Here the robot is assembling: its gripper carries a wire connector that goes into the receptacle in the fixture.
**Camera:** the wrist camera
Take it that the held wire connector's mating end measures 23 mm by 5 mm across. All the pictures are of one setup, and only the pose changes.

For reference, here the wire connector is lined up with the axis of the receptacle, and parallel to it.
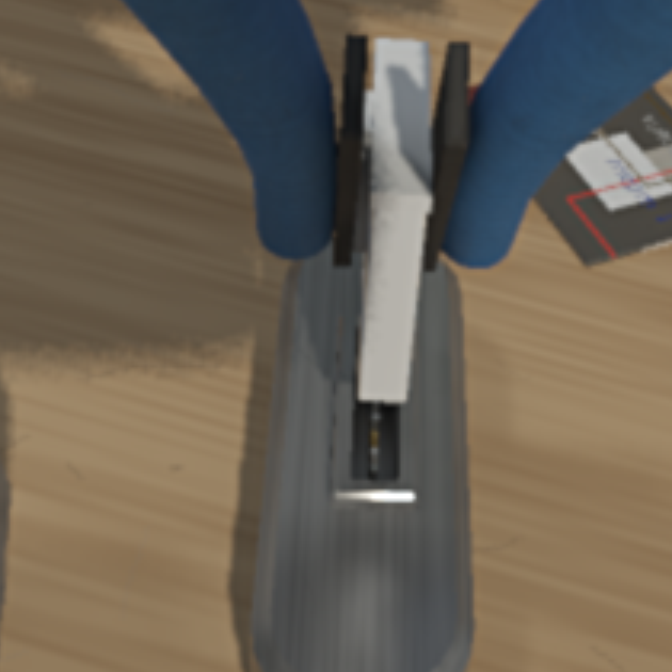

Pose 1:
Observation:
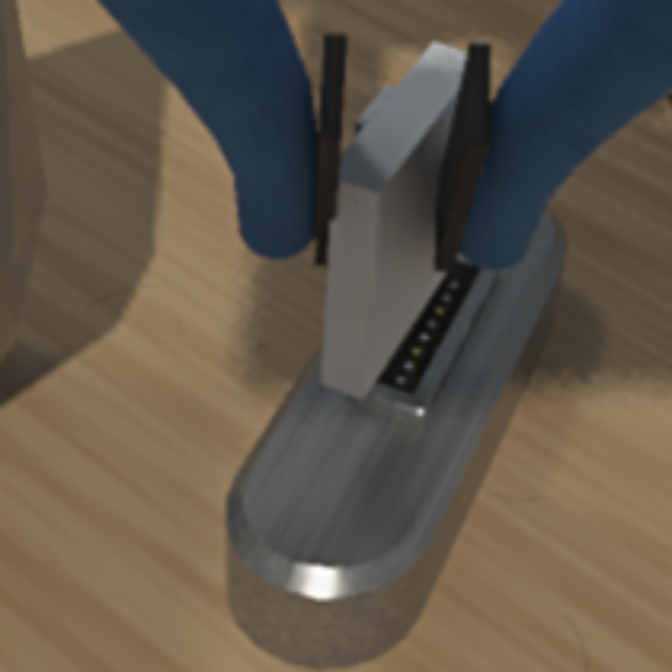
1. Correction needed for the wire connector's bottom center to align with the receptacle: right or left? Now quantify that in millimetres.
Right, 5 mm
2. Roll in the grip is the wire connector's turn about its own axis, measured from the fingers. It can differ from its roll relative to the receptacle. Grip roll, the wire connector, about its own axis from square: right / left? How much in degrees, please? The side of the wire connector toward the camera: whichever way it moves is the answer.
Left, 25 degrees
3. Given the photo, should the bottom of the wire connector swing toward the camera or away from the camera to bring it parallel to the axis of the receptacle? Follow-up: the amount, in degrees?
0 degrees
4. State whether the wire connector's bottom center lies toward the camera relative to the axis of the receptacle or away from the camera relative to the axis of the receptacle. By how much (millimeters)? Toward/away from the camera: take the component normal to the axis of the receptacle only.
Toward, 12 mm
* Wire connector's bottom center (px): (388, 323)
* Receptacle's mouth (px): (429, 321)

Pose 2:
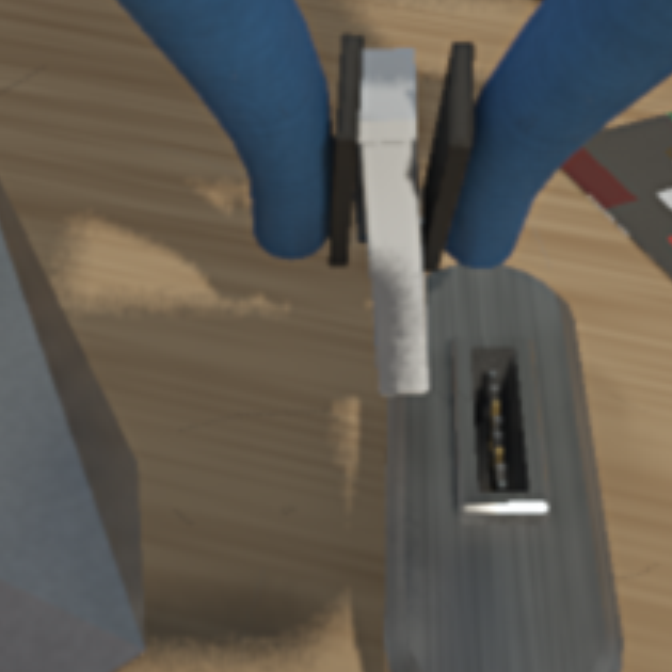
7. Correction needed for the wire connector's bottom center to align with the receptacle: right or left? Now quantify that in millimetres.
Right, 10 mm
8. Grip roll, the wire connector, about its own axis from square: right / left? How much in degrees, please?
Left, 1 degree
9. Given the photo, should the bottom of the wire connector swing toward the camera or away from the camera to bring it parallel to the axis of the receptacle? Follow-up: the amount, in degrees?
Away, 13 degrees
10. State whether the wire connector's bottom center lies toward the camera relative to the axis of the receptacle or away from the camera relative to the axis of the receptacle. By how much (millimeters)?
Away, 2 mm
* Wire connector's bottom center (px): (403, 343)
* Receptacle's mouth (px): (498, 415)

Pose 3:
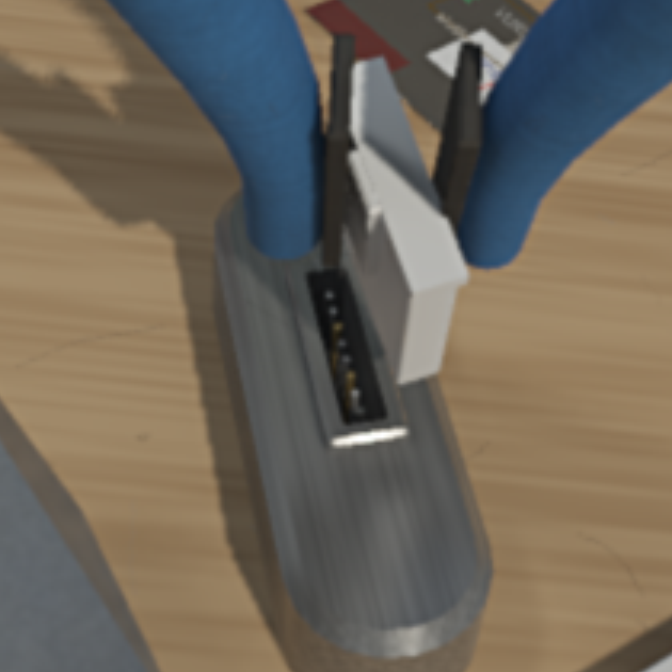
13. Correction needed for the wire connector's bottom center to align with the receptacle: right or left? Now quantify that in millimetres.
Left, 4 mm
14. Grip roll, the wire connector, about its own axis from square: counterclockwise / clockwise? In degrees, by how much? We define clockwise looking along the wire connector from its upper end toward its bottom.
Counterclockwise, 21 degrees
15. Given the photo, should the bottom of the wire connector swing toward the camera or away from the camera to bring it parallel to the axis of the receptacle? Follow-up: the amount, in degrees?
Toward, 19 degrees
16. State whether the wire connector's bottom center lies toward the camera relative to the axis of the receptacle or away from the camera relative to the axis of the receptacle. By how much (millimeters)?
Toward, 1 mm
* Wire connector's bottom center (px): (384, 285)
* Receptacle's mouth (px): (344, 342)

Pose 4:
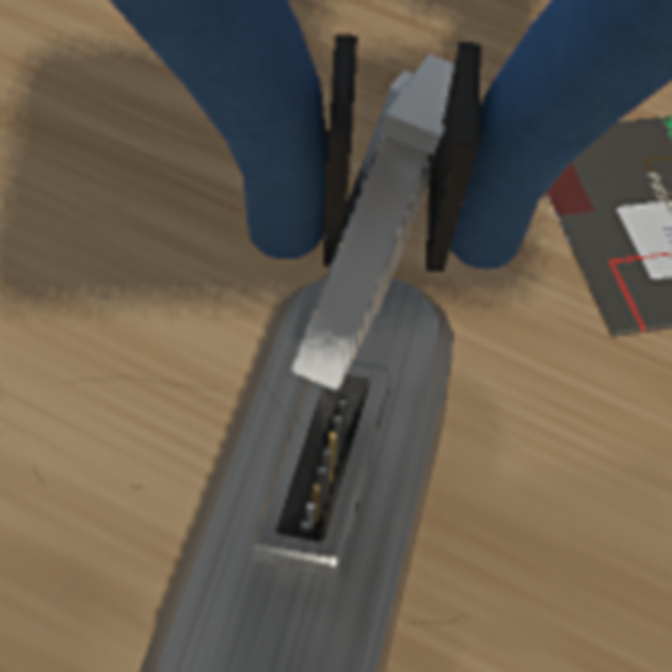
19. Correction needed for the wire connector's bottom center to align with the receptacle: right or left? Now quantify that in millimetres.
Left, 1 mm
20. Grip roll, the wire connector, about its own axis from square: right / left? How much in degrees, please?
Left, 12 degrees
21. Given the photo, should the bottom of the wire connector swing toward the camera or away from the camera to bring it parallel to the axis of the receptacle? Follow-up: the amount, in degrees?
Away, 19 degrees
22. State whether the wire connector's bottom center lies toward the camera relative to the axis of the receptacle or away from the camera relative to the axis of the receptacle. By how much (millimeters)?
Away, 4 mm
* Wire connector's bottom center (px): (338, 336)
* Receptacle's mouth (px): (325, 452)
